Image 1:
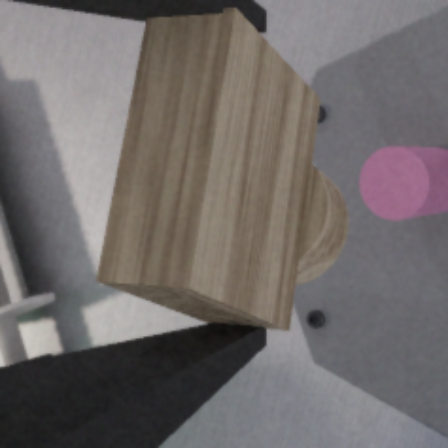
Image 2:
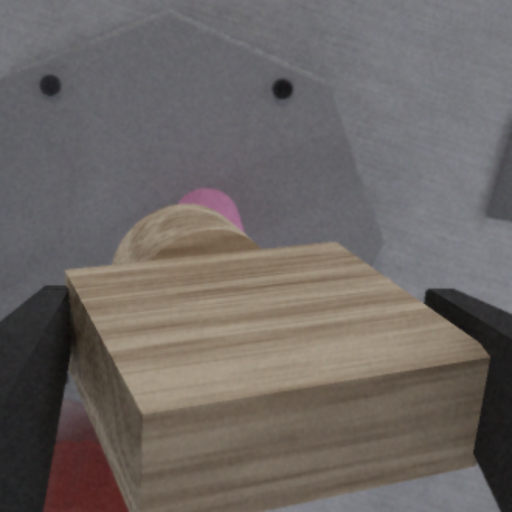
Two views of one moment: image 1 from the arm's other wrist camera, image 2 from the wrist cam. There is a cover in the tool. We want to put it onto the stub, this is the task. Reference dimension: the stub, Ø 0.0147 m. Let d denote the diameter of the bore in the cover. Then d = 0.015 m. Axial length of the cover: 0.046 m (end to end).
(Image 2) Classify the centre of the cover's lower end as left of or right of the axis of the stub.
left
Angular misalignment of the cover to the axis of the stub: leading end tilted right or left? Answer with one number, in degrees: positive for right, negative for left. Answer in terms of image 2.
-18
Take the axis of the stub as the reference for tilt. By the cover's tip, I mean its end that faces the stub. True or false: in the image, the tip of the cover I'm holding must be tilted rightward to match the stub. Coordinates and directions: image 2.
True
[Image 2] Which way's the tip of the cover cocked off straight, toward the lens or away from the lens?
Toward
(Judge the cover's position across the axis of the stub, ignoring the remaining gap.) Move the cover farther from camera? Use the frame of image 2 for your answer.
Yes
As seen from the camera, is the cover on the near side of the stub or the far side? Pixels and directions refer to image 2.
near
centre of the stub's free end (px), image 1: (393, 183)
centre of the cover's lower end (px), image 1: (291, 226)
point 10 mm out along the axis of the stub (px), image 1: (375, 184)
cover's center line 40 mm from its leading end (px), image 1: (187, 155)
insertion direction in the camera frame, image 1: [0.42, 0.00, 0.91]
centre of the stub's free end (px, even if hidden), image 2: (212, 261)
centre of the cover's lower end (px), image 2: (178, 270)
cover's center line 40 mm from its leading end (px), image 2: (300, 412)
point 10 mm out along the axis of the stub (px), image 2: (215, 280)
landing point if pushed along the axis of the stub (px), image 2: (175, 217)
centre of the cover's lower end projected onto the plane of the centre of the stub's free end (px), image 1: (353, 217)
